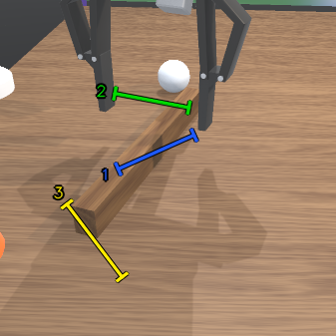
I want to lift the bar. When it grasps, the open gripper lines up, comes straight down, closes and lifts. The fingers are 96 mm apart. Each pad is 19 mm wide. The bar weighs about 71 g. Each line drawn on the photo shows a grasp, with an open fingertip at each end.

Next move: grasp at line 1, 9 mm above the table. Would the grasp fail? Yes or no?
Yes
